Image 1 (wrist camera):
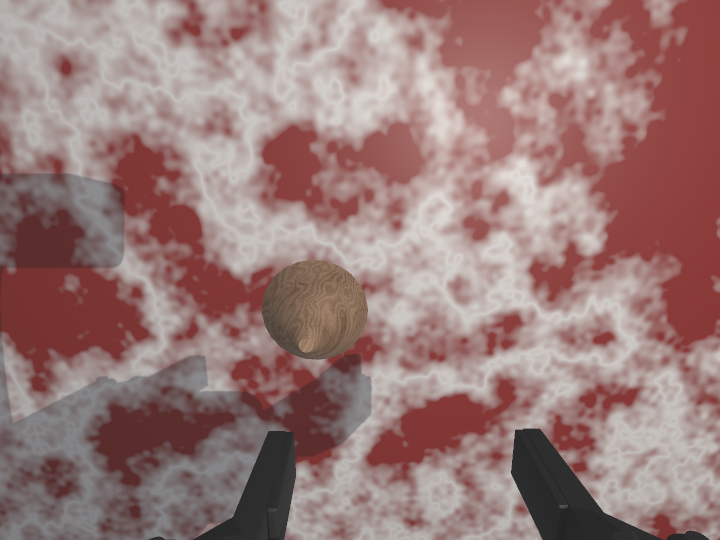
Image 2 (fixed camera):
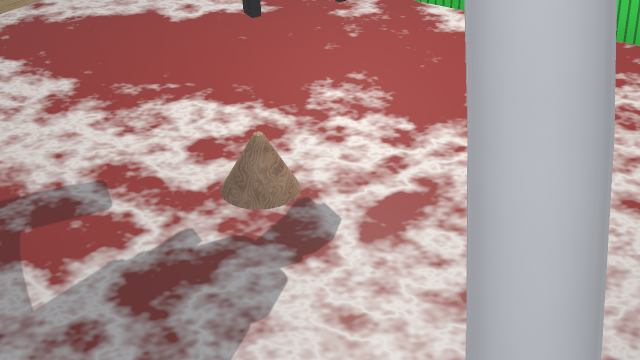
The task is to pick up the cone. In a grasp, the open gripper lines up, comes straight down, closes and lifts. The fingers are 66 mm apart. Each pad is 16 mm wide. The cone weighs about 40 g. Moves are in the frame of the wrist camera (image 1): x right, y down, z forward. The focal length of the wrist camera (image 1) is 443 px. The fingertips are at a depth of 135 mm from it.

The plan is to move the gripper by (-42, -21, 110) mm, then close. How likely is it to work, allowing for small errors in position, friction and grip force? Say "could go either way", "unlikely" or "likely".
could go either way

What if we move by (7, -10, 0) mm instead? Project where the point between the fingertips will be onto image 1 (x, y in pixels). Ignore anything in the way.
(426, 418)

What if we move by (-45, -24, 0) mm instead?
(256, 373)

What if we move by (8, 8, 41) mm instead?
(415, 429)

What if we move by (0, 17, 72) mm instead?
(388, 425)
